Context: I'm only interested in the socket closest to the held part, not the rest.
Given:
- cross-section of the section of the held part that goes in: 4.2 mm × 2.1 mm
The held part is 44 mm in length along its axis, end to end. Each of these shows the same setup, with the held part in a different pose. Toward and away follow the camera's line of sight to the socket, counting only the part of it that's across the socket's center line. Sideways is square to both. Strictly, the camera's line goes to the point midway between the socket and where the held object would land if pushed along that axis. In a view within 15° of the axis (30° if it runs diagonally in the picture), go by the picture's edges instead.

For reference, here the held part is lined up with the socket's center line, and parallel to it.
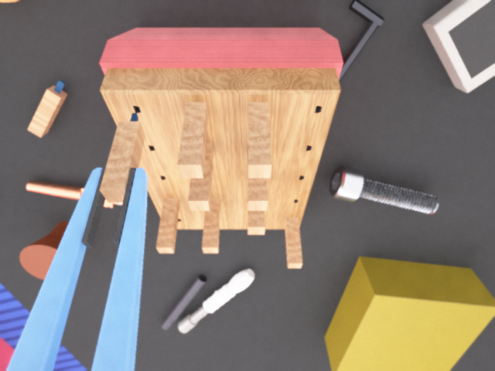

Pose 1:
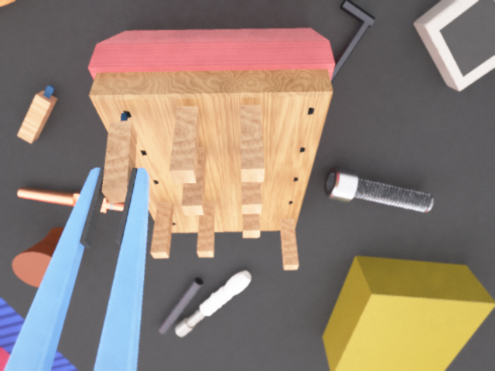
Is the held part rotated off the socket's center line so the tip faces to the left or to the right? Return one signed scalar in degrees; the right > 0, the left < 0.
-6
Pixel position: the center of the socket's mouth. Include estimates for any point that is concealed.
(127, 114)
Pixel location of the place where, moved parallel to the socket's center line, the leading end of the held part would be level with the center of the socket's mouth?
(124, 114)
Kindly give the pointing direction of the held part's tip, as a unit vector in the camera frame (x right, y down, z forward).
[-0.13, -0.84, 0.52]

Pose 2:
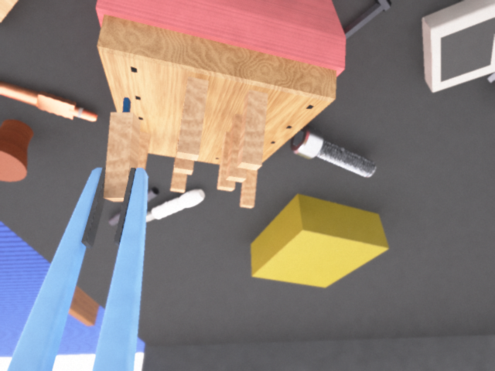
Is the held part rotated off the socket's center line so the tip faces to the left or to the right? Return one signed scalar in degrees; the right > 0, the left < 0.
-5
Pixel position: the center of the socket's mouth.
(134, 69)
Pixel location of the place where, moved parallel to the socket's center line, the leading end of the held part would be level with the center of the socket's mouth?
(133, 67)
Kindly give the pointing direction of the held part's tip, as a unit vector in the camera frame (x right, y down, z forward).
[0.00, -0.98, 0.19]

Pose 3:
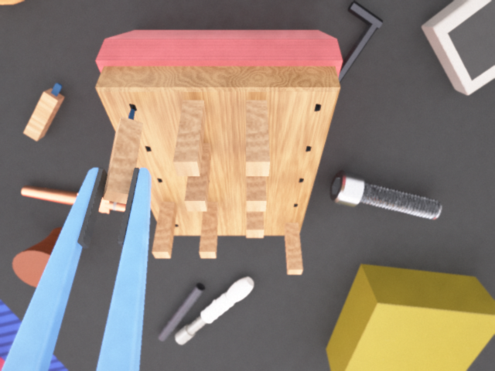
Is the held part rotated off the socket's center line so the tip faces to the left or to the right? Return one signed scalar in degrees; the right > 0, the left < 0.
-4
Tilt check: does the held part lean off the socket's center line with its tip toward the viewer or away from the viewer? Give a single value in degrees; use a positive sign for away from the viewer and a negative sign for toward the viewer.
-6
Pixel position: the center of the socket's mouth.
(133, 107)
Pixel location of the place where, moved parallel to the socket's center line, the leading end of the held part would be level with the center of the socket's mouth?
(133, 107)
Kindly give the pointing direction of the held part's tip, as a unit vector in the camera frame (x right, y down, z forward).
[-0.02, -0.88, 0.47]

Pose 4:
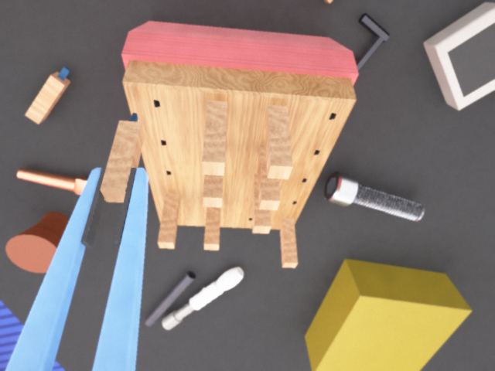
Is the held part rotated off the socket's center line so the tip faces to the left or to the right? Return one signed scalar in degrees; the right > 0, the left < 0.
0
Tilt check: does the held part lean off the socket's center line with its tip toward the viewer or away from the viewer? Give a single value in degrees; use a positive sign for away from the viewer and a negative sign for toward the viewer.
0
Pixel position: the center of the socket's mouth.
(157, 103)
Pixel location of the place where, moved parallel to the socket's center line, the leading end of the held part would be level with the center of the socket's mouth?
(138, 105)
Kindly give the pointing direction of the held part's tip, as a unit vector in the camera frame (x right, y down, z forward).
[0.00, -0.84, 0.54]

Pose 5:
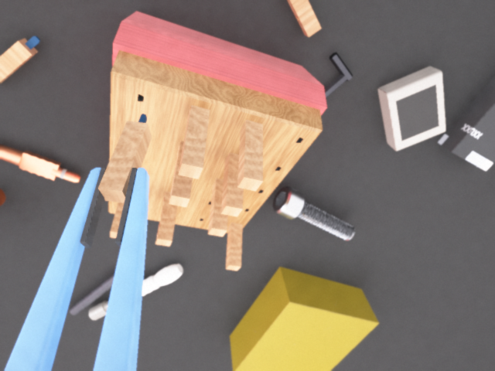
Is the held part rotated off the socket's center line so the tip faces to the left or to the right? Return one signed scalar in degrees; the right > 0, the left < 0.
+5
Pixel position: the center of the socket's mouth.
(140, 98)
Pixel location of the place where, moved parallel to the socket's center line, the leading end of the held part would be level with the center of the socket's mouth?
(149, 99)
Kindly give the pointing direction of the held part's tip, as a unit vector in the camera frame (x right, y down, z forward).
[0.11, -0.83, 0.55]
